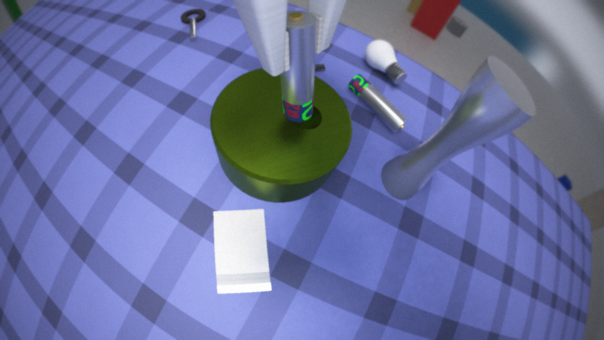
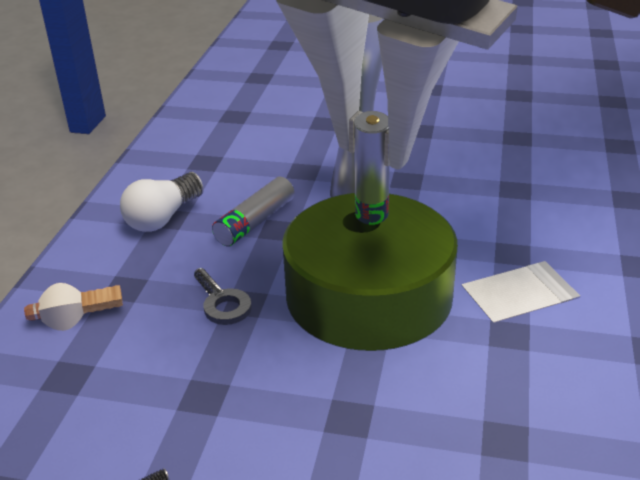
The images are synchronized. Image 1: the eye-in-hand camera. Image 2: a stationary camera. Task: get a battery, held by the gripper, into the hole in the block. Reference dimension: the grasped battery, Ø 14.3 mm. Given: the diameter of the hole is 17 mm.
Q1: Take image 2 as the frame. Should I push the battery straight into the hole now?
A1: Not yet. Swing the battery's back end 10.4° further from the camera, pivoting on its lower end. Move the battery 5 mm to the left and 4 mm further from the camera. Then push it straight in.
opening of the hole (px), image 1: (306, 115)
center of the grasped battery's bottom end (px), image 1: (298, 111)
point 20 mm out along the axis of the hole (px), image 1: (314, 90)
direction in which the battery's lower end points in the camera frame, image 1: [0.02, 0.45, 0.89]
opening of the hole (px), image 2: (361, 221)
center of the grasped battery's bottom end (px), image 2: (371, 213)
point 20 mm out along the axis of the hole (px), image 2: (361, 183)
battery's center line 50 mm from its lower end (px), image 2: (372, 121)
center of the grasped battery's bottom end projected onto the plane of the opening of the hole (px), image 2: (371, 227)
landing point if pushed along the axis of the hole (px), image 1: (295, 119)

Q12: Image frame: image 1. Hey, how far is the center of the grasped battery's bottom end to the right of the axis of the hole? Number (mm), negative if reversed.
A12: -5

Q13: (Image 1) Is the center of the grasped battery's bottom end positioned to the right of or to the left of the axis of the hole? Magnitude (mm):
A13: left, 5 mm
